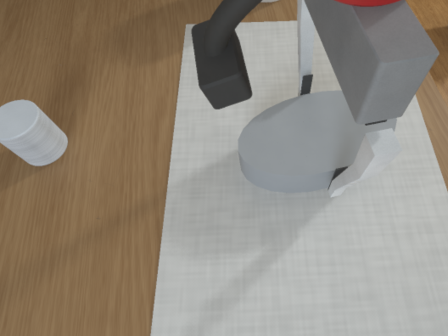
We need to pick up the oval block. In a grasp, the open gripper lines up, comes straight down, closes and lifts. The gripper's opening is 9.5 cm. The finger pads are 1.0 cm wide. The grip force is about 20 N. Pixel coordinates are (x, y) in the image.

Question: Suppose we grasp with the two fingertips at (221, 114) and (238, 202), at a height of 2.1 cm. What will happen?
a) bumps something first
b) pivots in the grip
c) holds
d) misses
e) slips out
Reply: d
